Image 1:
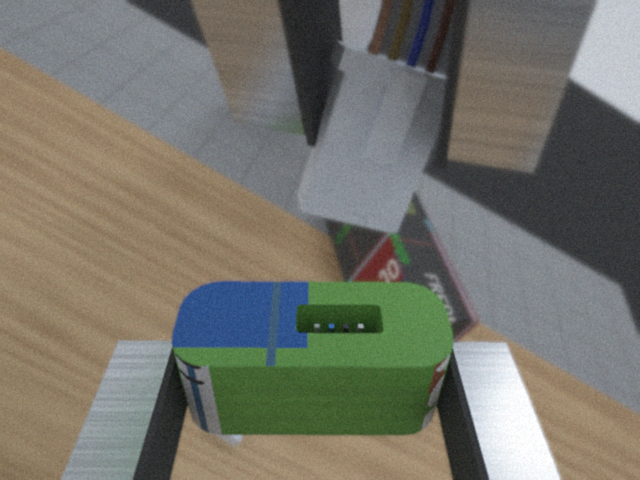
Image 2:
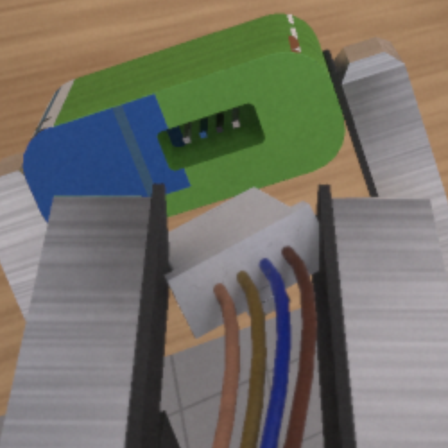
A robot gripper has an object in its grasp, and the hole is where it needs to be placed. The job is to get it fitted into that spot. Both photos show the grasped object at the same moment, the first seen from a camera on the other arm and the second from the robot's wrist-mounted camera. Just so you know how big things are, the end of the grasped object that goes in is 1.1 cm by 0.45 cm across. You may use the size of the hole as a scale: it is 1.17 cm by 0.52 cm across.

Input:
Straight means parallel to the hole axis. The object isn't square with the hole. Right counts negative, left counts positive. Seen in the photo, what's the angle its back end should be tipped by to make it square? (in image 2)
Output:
10.6°

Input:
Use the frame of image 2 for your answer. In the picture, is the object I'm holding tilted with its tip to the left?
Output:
Yes

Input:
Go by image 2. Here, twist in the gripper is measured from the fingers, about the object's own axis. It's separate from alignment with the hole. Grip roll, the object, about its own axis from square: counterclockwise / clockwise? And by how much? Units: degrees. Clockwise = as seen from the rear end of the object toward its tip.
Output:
Counterclockwise, 26.4°

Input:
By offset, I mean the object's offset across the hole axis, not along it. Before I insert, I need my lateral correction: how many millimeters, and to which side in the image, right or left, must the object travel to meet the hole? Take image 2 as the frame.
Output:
0.7 mm, left

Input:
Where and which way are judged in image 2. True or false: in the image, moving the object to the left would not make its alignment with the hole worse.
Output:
True

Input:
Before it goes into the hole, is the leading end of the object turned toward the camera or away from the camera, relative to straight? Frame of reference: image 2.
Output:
away

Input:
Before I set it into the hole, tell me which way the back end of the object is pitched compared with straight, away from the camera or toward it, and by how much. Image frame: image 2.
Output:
Toward the camera by 19.2°

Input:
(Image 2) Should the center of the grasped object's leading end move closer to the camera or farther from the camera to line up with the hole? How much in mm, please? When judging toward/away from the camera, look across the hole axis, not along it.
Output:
Closer, 1.8 mm

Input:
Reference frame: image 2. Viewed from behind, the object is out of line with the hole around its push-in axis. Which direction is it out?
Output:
Counterclockwise

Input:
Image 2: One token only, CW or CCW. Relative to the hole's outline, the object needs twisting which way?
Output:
CW

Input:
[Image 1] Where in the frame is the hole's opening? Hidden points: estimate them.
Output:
(339, 318)

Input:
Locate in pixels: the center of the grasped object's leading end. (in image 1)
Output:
(346, 215)

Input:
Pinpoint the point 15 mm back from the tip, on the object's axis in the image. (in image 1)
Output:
(395, 80)

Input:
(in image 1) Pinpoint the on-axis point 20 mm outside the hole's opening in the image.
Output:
(345, 197)

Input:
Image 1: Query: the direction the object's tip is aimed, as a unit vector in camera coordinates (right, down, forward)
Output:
[-0.30, 0.86, 0.41]

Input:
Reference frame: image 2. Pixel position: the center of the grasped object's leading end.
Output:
(214, 233)

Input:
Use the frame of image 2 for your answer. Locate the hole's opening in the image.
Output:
(211, 137)

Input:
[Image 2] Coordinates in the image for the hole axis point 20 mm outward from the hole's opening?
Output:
(207, 222)

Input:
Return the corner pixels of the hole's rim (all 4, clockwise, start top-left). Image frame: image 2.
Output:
(155, 133), (252, 101), (267, 141), (170, 172)

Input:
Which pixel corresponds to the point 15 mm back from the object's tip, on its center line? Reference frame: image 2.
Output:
(248, 266)

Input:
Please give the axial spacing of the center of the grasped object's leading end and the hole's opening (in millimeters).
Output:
18.8 mm

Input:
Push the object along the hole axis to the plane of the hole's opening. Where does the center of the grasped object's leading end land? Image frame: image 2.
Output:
(216, 152)

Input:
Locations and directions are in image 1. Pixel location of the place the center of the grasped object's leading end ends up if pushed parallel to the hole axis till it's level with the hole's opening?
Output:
(339, 329)
